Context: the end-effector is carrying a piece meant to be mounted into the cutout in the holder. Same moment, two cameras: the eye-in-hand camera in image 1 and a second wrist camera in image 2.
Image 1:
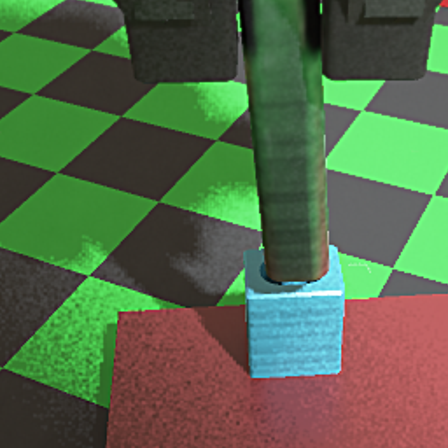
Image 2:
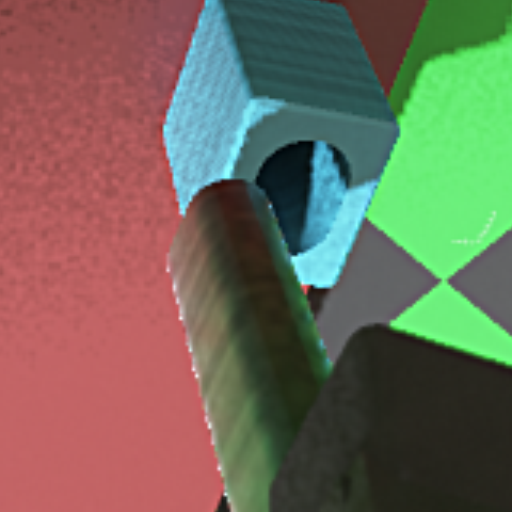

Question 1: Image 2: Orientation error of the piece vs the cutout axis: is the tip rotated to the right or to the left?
left
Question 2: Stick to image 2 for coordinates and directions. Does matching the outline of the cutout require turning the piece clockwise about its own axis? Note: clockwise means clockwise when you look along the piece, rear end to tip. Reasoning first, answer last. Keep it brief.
Across its tip, its midline runs from (178, 227) to (259, 246)
Matched to the cutout, that would run from (177, 230) to (260, 243)
So it's rolled about 4° clockwise
Answer: no
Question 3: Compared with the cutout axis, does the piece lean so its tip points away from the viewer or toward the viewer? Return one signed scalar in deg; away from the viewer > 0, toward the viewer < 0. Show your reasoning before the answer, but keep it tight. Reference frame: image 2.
If it were straight, the piece would be seen about 37° from end-on
It's seen about 34° from end-on
Its rear end leans 37 - 34 = 3° toward the viewer, so its tip points away from the viewer
Answer: 3
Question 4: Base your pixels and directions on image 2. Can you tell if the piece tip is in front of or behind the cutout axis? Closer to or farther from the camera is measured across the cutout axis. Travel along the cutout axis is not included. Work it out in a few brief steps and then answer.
Image 2: tip at (219, 236), cutout at (295, 200)
Image 1: tip at (297, 267), cutout at (292, 269)
Let g be the gap along the axis, d the offset away from image 2's camera, and s the offset to the right in image 2
s ≈ -5.1 mm
In image 2 it looks 0.6 mm out along the axis: 0.6 g + 0.8 d + 0.03 s = 0.6
In image 1 it looks 0.6 mm across the axis (right is positive): 0.8 d - 0.6 s = 0.6
Solving: g = 5.4 mm, d = -3.1 mm
Answer: in front
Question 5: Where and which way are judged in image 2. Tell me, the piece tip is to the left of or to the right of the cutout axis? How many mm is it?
left, 5.1 mm
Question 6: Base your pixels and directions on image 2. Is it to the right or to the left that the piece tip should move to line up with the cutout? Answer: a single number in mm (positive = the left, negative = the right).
-5.1
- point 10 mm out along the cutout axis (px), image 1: (293, 209)
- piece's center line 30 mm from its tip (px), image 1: (281, 44)
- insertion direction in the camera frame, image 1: [0.01, 0.74, 0.67]
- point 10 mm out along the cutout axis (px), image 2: (329, 299)
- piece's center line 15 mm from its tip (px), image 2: (269, 397)
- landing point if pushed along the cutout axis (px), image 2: (205, 185)
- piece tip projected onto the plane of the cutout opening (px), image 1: (297, 299)
